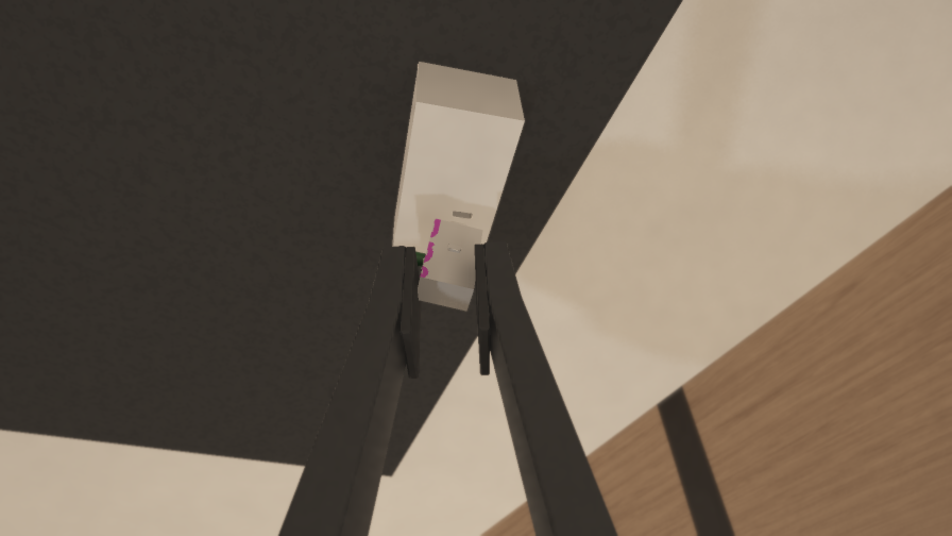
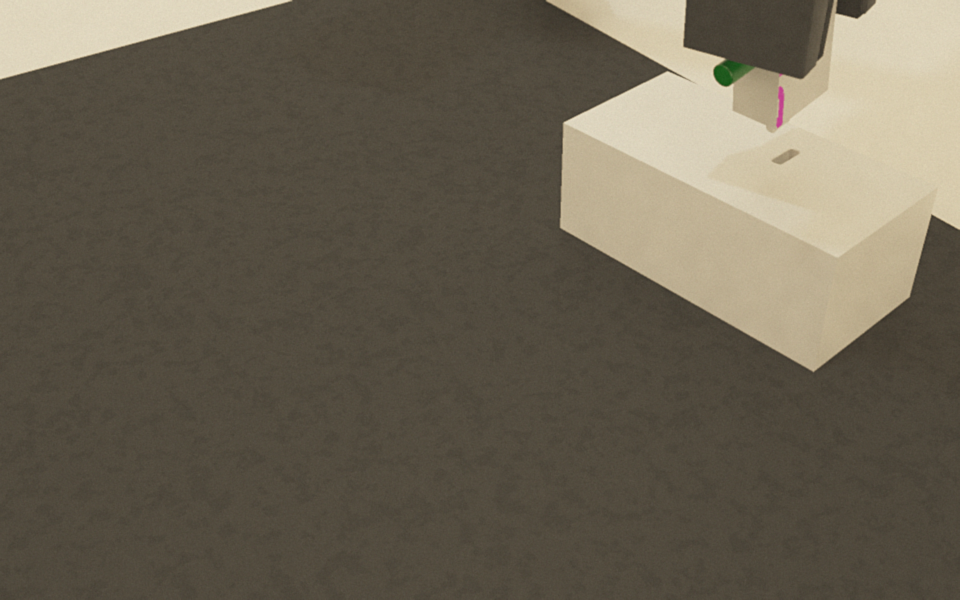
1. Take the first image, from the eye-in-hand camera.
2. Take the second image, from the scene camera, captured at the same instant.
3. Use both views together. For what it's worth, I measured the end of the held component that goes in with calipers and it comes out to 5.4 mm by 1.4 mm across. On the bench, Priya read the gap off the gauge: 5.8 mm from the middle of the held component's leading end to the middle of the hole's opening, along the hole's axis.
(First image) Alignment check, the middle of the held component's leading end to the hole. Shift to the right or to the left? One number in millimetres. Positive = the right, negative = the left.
1.2
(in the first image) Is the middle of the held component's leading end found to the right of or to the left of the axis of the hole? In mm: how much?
Left, 1.2 mm
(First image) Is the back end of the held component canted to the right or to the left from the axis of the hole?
Left
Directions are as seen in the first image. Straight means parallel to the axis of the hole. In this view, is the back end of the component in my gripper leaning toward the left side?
Yes
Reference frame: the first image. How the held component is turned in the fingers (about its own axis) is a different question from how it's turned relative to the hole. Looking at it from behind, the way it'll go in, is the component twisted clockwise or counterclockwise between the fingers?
clockwise
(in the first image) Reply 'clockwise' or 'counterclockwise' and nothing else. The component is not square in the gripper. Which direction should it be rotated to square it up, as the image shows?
counterclockwise
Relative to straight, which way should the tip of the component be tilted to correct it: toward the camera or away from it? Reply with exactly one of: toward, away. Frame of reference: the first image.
toward
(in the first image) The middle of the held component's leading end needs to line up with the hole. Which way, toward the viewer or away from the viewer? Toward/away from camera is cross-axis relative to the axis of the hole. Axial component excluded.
Away
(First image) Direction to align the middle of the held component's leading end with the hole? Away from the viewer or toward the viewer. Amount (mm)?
Away, 1.6 mm
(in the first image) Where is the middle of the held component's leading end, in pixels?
(458, 224)
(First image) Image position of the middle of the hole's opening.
(462, 215)
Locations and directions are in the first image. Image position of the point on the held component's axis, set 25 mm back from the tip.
(445, 286)
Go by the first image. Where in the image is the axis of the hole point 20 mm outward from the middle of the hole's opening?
(464, 262)
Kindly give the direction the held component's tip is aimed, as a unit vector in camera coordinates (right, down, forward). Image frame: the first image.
[0.11, -0.69, 0.72]
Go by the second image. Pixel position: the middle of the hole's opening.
(785, 156)
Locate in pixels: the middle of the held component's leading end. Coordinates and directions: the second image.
(778, 125)
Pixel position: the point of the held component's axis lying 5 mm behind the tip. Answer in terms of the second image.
(780, 100)
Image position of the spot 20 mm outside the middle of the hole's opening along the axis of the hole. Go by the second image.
(804, 45)
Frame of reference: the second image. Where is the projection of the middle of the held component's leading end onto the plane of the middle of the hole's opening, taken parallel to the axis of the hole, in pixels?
(773, 156)
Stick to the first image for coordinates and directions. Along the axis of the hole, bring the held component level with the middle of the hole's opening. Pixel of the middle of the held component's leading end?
(457, 211)
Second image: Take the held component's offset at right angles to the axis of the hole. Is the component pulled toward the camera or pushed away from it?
pulled
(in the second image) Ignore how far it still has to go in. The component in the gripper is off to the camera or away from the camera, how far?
To the camera, 0.6 mm.
